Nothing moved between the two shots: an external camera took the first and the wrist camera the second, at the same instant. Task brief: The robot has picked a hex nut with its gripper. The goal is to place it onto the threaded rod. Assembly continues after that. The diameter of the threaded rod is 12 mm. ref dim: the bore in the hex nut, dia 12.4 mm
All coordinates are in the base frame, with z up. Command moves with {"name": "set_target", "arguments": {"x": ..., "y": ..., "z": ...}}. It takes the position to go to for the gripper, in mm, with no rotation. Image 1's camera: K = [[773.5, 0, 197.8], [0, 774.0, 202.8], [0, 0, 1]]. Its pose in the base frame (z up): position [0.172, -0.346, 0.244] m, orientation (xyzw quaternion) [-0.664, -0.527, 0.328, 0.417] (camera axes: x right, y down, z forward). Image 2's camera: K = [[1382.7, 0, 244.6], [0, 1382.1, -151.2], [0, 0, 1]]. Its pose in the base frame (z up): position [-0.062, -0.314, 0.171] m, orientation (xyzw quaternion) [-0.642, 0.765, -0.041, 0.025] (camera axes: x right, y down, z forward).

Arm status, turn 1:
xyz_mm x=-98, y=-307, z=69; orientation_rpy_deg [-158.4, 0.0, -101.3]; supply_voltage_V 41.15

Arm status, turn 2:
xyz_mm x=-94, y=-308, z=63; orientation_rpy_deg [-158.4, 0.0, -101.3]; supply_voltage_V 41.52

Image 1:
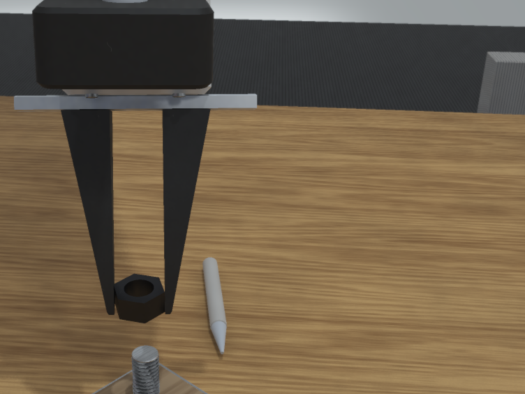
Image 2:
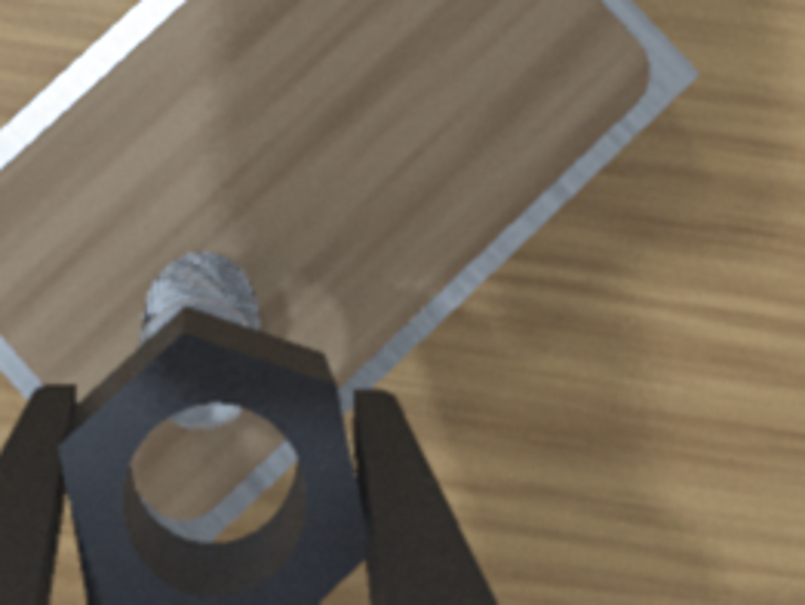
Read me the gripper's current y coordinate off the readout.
-308
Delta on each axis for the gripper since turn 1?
x=4, y=-1, z=-6
